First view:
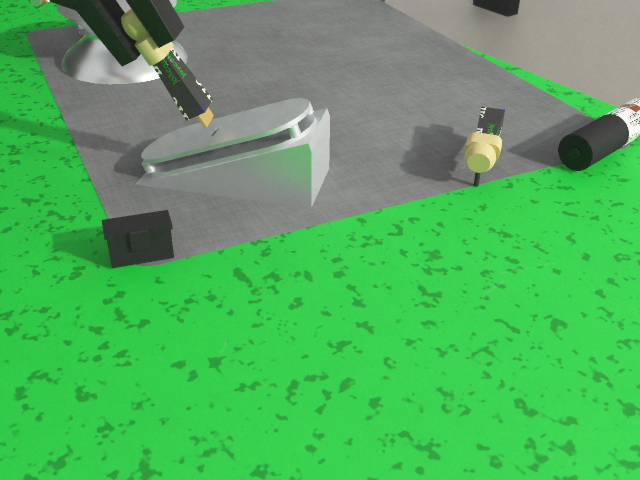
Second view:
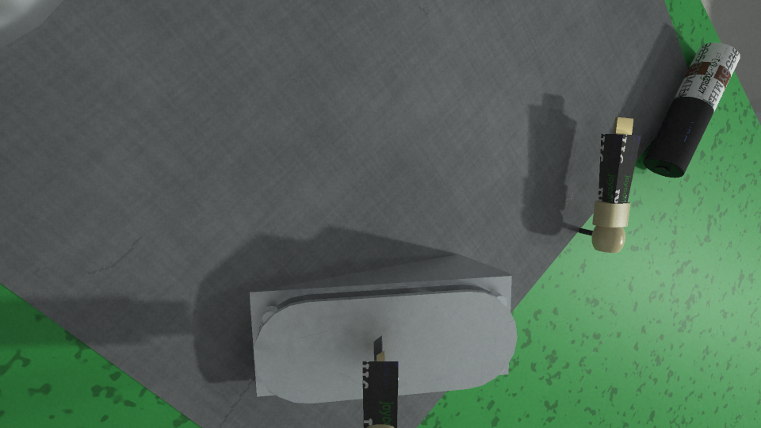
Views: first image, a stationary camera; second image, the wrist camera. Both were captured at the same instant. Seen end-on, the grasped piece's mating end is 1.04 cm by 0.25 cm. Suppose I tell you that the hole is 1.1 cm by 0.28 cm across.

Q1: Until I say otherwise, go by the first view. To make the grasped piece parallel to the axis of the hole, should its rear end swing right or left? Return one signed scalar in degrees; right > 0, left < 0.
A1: 10
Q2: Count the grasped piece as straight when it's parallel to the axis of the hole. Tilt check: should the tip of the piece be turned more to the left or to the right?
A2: left
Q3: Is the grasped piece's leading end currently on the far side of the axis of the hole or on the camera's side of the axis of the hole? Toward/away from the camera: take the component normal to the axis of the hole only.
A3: Camera's side
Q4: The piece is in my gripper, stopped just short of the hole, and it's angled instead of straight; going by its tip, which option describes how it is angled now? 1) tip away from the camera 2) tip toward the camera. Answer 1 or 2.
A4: 1
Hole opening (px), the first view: (214, 131)
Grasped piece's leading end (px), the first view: (208, 122)
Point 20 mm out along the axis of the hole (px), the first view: (196, 91)
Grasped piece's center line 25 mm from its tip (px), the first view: (176, 76)
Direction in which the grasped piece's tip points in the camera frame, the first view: [0.48, 0.72, 0.50]
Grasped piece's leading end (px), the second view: (380, 364)
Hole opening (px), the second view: (378, 351)
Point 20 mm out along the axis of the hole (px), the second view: (387, 384)
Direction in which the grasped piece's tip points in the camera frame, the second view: [0.00, -0.31, 0.95]
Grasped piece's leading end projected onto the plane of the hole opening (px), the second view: (378, 356)
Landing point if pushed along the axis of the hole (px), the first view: (213, 133)
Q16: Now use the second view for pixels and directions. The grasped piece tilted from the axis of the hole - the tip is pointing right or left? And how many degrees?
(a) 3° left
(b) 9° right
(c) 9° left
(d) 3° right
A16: b
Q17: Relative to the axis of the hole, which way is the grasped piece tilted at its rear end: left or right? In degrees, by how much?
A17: 9° left
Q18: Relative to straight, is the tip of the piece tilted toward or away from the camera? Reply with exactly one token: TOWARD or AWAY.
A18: TOWARD
